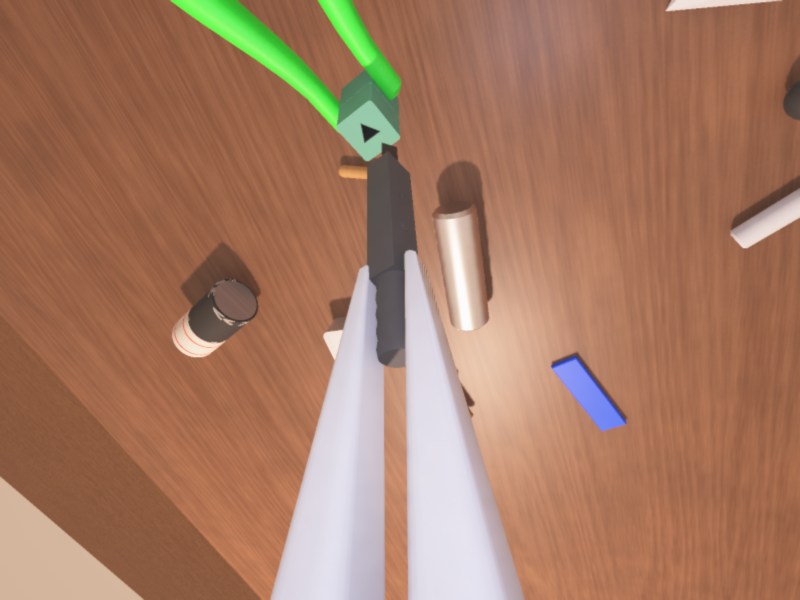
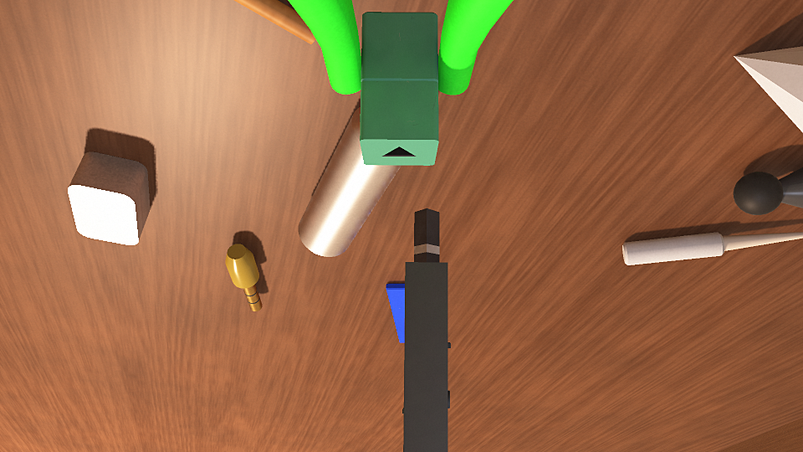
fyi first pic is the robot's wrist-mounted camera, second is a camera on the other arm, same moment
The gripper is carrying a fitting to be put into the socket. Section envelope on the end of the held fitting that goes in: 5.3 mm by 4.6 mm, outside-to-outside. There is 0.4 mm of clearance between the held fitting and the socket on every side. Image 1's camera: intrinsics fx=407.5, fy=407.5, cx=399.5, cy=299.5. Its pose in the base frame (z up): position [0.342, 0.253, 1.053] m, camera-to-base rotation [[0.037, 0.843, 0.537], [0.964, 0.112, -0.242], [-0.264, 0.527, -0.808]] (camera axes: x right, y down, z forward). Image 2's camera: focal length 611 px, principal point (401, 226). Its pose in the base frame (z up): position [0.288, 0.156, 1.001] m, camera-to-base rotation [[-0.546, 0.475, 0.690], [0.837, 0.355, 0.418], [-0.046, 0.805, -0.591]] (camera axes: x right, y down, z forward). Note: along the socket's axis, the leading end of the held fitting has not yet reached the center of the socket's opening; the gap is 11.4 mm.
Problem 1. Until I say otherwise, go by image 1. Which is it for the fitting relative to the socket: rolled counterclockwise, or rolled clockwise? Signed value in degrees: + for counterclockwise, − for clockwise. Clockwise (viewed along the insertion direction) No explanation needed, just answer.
3.0
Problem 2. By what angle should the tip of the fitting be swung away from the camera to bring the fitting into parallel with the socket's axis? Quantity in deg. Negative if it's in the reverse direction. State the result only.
2.5
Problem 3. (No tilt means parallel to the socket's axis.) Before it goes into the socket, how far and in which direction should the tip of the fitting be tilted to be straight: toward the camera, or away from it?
2.5° away from the camera
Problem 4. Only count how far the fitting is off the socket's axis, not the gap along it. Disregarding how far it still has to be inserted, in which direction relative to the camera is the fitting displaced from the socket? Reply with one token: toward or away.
toward
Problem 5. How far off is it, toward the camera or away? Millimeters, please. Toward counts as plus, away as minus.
+1.4 mm
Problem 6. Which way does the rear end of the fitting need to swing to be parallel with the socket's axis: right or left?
left
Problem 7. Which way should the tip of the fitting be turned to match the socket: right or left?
Right
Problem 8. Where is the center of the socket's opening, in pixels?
(368, 132)
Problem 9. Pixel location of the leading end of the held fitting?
(387, 148)
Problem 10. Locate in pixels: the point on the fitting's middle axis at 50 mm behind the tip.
(393, 267)
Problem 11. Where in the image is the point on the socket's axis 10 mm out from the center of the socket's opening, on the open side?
(367, 149)
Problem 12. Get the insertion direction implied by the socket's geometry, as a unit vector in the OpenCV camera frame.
[-0.02, -0.78, 0.62]
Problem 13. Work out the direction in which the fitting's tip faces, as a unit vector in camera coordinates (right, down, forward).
[-0.05, -0.81, 0.58]
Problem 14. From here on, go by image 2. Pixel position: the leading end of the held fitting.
(426, 210)
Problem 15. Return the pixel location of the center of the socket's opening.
(399, 153)
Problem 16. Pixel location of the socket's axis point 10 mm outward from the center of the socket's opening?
(398, 200)
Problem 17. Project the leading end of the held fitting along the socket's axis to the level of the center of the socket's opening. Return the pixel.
(426, 158)
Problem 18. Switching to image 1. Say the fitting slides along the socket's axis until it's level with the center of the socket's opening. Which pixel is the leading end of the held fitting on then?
(387, 129)
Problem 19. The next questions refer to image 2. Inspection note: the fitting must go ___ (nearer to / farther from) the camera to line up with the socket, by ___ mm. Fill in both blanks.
Nearer to, 3.2 mm
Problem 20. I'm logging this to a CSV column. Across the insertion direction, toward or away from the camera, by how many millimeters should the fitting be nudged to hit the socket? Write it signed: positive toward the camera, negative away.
3.2
